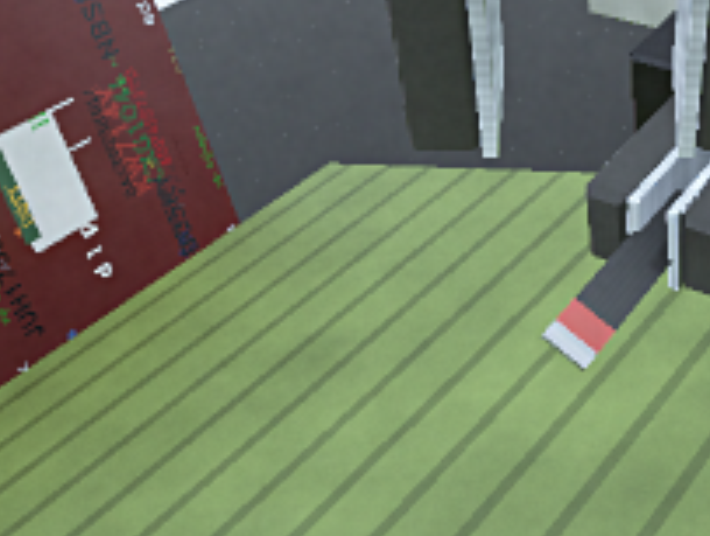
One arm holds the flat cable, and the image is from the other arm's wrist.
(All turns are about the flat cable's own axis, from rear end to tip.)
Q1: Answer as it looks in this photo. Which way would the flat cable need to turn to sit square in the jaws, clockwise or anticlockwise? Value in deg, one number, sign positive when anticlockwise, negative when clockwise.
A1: 29
